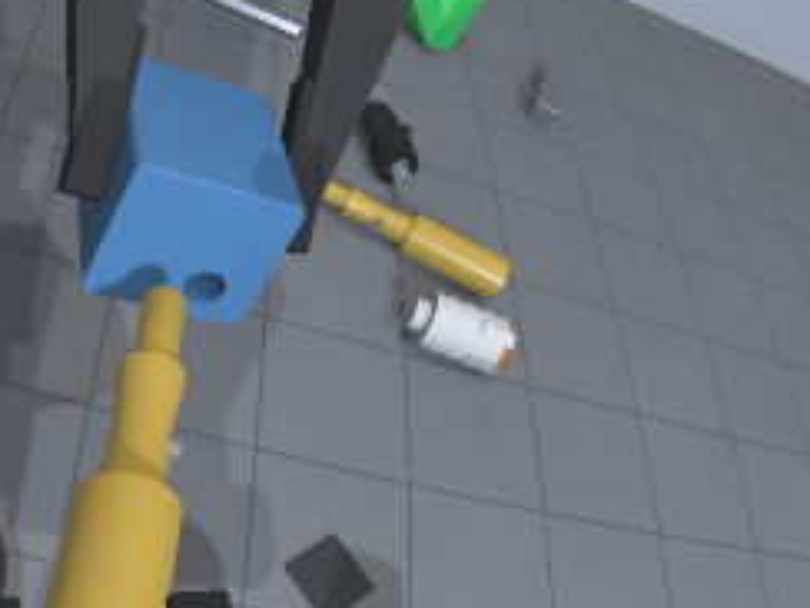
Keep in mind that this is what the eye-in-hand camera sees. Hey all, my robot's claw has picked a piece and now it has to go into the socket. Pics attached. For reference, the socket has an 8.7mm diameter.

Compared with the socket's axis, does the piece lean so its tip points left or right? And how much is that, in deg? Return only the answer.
Right, 12 deg

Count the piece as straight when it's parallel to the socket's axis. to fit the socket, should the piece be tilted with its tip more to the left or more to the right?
left

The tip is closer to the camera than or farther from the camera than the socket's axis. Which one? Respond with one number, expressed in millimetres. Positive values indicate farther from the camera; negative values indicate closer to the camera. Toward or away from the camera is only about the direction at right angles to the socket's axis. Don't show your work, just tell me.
-9.1

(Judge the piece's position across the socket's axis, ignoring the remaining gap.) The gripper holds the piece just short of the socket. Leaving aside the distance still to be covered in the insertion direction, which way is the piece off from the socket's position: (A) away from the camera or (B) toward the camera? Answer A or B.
B
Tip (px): (164, 301)
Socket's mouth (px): (203, 288)
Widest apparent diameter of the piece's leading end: 41 px
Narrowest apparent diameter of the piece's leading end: 29 px
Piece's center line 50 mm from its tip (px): (122, 529)
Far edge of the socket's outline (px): (205, 303)
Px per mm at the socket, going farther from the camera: 3.6

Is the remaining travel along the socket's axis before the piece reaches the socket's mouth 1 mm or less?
No
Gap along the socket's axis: 11.3 mm
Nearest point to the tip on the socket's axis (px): (210, 328)
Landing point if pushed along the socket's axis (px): (158, 260)
